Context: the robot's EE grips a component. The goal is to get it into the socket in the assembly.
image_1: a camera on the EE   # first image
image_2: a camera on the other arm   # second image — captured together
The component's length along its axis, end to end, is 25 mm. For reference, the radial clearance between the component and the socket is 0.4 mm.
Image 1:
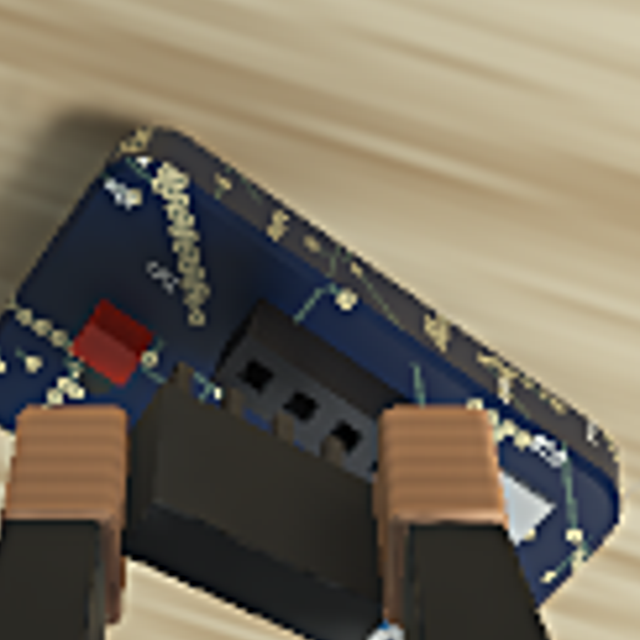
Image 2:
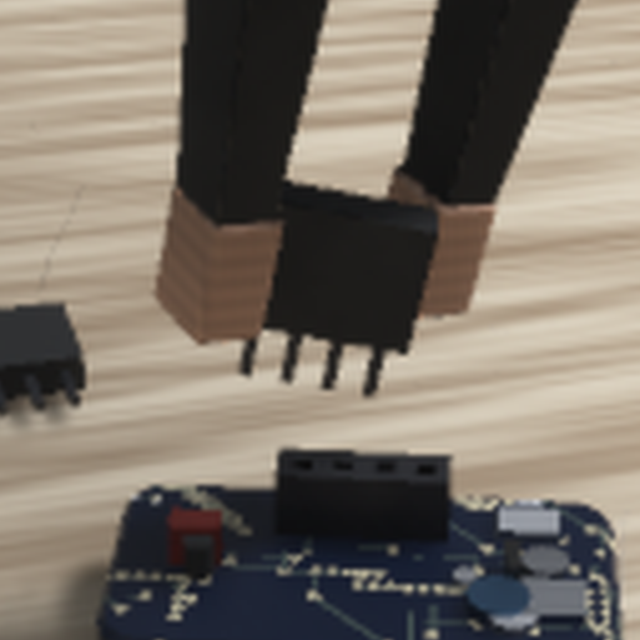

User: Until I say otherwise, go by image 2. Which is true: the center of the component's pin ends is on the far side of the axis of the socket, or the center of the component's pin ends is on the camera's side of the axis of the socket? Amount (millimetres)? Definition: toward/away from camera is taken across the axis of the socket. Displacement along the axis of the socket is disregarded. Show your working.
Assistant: Image 2: leading end at (306, 383), socket at (364, 465)
Image 1: leading end at (256, 408), socket at (322, 423)
Let g be the gap along the axis, d the offset away from image 2's camera, and s the offset to the right in image 2
s ≈ -7.3 mm
In image 2 it looks 9.8 mm out along the axis: 0.84 g + 0.54 d + 0.01 s = 9.8
In image 1 it looks 0.2 mm out along the axis: 0.47 g - 0.83 d + 0.3 s = 0.2
Solving: g = 10.0 mm, d = 2.8 mm
So: far side, 2.8 mm

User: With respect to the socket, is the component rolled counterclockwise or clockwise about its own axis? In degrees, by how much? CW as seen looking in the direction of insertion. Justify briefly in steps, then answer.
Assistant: Across its leading end, its midline runs from (238, 371) to (374, 395)
Matched to the socket, that would run from (238, 369) to (374, 397)
So it's rolled about 4° counterclockwise
So: counterclockwise, 4°

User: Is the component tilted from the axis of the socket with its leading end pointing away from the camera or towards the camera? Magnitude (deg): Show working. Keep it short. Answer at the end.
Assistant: If it were straight, the component would be seen about 59° from end-on
It's seen about 59° from end-on
Its back end leans 59 - 59 = 0°
So: 0°

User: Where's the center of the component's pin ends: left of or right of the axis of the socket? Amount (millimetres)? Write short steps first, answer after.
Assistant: Leading end at (306, 383), socket at (364, 465)
Gap along the axis ≈ 10.0 mm
Pushed straight in, it lands at (306, 452)
Its miss has a component of 58.8 px left
Scale that way ≈ 8.1 px/mm
Offset = 58.8 / 8.1 = 7.3 mm
So: left, 7.3 mm

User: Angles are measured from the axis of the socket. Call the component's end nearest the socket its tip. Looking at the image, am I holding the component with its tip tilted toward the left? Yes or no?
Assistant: Yes

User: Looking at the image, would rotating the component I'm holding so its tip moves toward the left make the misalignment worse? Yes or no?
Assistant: Yes

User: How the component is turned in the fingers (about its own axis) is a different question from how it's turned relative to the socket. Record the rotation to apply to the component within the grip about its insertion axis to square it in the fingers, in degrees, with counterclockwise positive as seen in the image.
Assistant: +30°

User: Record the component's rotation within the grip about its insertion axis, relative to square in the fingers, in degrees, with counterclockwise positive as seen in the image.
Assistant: -30°
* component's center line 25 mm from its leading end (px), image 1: (256, 583)
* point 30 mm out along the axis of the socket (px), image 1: (277, 591)
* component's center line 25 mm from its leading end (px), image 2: (348, 202)
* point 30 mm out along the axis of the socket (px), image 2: (370, 248)
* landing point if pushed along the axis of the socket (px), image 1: (272, 360)

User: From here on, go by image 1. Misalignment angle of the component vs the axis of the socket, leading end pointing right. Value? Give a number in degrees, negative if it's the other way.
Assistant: -10

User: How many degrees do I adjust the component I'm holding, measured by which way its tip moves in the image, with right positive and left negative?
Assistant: 10°

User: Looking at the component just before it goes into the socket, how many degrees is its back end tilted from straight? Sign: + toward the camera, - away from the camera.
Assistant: -4°

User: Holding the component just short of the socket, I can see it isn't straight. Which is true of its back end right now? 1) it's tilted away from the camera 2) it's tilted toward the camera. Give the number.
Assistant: 1
